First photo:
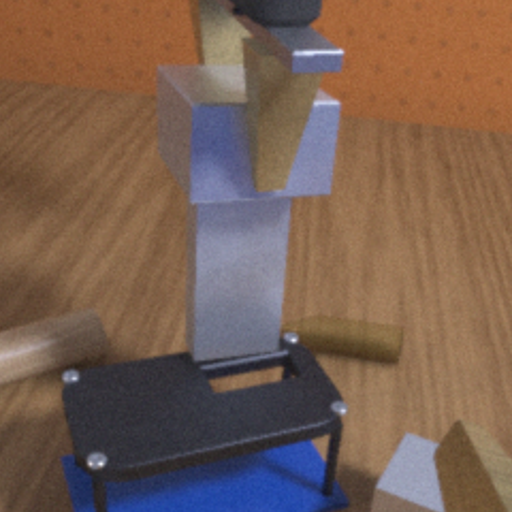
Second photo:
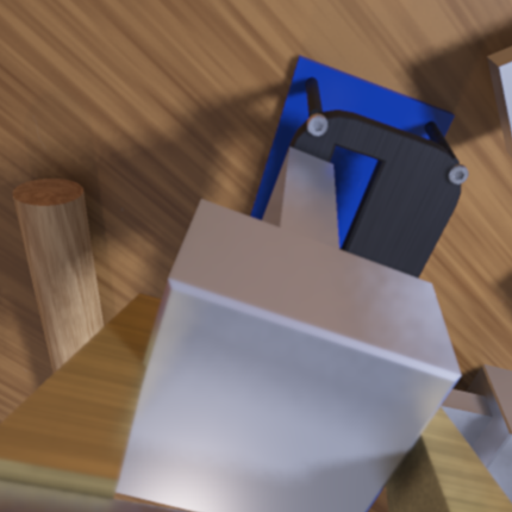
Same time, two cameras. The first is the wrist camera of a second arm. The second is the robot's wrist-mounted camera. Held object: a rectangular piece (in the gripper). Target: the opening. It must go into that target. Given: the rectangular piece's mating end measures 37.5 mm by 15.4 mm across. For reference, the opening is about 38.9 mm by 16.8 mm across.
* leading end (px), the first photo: (231, 346)
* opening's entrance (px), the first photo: (253, 371)
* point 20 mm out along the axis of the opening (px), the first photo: (255, 332)
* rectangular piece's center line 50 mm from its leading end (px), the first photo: (237, 241)
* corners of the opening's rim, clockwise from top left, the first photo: (203, 367), (287, 352), (302, 374), (215, 391)
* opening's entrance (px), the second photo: (339, 206)
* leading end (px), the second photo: (291, 205)
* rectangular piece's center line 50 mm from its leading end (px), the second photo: (285, 276)
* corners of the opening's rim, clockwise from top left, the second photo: (336, 146), (382, 162), (341, 258), (299, 246)
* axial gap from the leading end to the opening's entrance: 2.4 mm
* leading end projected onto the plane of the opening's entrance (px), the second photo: (291, 202)
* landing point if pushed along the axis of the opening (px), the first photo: (231, 351)
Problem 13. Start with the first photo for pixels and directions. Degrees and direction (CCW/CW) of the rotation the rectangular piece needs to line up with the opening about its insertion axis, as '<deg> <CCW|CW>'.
2.6 CCW
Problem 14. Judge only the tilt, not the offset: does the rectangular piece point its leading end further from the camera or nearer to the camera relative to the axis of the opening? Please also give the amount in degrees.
nearer, 3.5 deg
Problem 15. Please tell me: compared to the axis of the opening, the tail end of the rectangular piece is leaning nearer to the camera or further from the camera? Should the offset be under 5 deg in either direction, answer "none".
none
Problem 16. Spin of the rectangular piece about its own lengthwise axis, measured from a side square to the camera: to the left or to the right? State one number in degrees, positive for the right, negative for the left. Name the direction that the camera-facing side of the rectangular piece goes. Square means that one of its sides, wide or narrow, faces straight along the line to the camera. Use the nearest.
18.3
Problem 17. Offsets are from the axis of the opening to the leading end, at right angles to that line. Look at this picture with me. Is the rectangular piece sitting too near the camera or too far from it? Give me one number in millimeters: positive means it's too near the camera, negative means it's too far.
-13.6 mm
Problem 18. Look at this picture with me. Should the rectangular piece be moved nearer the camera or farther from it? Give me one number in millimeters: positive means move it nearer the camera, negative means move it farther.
+13.6 mm
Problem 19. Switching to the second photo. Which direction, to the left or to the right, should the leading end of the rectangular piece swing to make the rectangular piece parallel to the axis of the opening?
left
